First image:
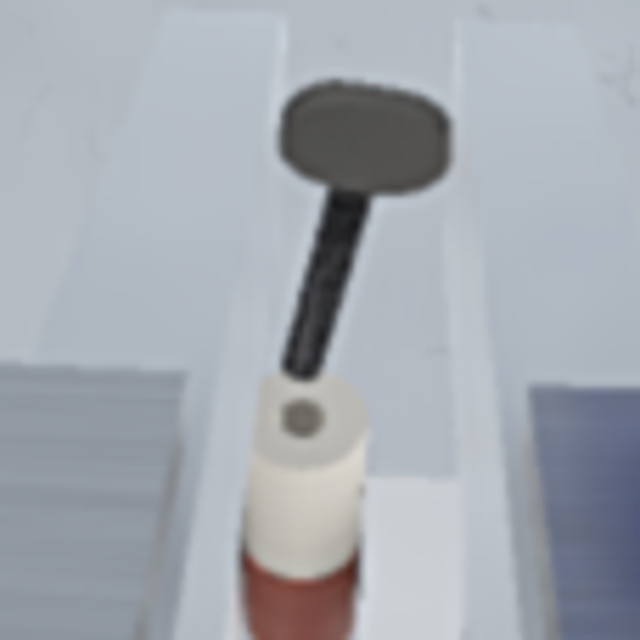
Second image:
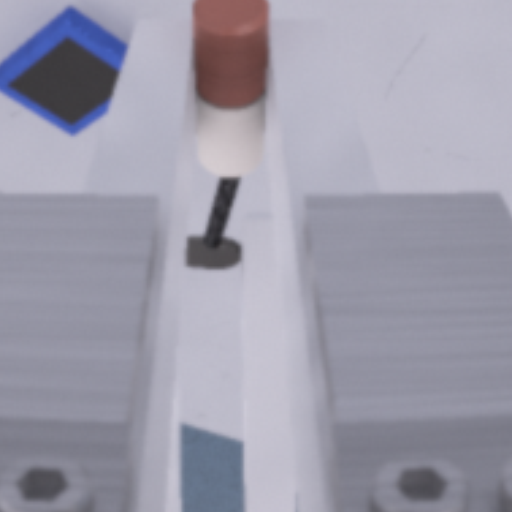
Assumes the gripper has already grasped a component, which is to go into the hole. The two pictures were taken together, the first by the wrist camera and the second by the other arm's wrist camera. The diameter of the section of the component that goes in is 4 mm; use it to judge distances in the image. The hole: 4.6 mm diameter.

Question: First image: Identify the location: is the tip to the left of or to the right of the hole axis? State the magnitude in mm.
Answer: Left, 0.2 mm

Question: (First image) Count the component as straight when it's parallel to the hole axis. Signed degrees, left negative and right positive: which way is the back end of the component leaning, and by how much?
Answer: +10°

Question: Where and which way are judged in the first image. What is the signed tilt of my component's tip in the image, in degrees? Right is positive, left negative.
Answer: -10°
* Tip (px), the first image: (301, 367)
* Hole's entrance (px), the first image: (302, 418)
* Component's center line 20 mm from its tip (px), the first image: (343, 220)
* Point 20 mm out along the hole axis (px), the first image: (304, 277)
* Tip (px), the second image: (231, 172)
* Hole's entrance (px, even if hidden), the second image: (230, 150)
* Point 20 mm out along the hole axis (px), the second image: (230, 212)
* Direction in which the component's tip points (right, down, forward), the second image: [0.17, -0.65, -0.74]
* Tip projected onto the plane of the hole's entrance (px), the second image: (232, 149)
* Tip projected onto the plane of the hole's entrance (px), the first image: (300, 415)
